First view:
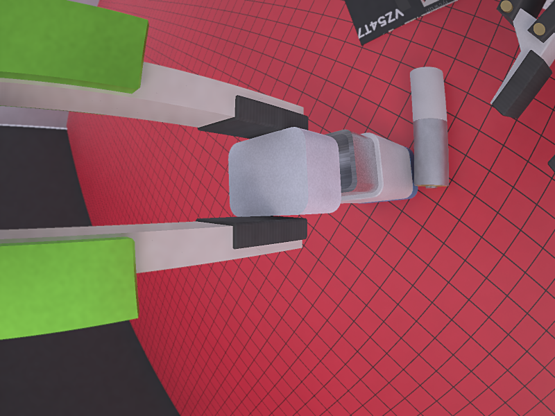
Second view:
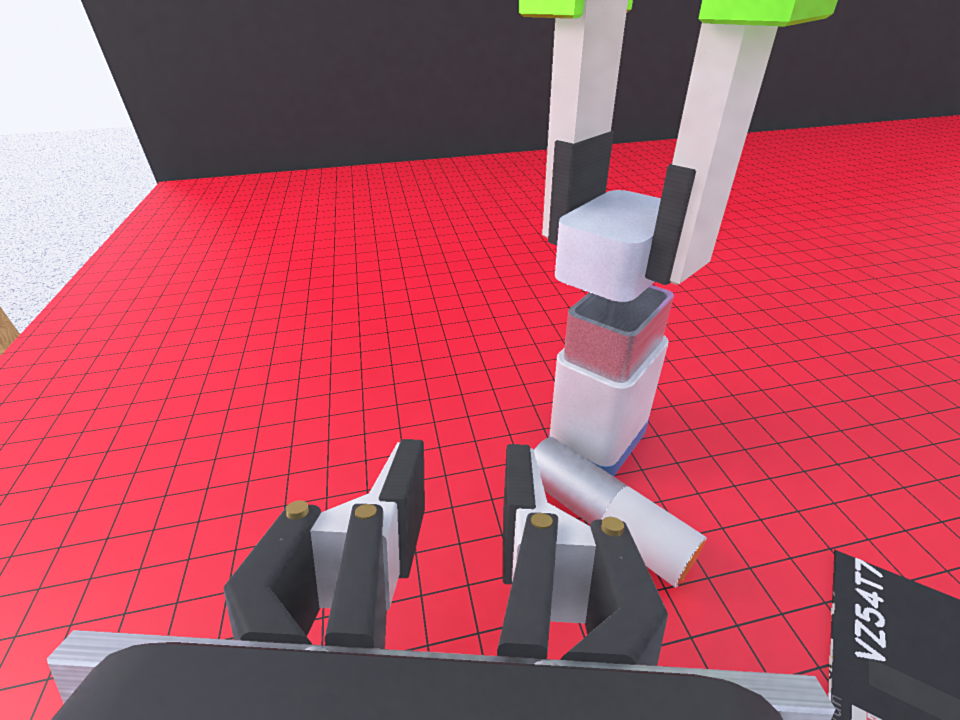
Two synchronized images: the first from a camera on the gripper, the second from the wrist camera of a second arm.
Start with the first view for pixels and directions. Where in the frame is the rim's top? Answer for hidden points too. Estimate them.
[318, 165]

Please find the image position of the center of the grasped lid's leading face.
[298, 178]

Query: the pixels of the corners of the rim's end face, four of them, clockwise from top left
[284, 145], [351, 127], [358, 190], [288, 199]

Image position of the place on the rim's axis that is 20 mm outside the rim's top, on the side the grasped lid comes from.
[290, 161]

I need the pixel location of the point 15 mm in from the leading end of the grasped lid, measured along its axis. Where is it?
[275, 176]

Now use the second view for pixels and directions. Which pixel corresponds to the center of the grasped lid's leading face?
[615, 269]

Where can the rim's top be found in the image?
[621, 302]

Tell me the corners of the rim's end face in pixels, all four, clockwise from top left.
[563, 313], [612, 273], [677, 292], [633, 339]

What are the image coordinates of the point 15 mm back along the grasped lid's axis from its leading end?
[621, 231]

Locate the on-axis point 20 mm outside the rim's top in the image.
[630, 255]

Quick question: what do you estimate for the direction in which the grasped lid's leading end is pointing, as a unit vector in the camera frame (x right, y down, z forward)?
[0.02, 0.79, 0.61]

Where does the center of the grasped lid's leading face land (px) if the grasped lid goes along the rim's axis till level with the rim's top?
[611, 294]

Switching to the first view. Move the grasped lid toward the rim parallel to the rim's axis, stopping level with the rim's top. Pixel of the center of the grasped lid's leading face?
[313, 179]

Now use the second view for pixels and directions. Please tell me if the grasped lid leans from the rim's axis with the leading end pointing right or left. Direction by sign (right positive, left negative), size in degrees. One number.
0

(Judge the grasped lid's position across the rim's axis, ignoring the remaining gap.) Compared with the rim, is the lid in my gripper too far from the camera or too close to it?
It's too far from the camera.

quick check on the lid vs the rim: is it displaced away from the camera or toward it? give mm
away from the camera, 5.2 mm

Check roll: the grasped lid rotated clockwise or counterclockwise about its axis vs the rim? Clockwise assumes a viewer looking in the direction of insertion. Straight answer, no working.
Clockwise

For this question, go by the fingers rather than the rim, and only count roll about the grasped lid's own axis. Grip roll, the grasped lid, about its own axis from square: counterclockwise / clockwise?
Counterclockwise

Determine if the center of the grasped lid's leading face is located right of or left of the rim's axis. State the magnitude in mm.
4.4 mm left

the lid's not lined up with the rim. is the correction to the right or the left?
to the right

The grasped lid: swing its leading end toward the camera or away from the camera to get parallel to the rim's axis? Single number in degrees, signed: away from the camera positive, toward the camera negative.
0
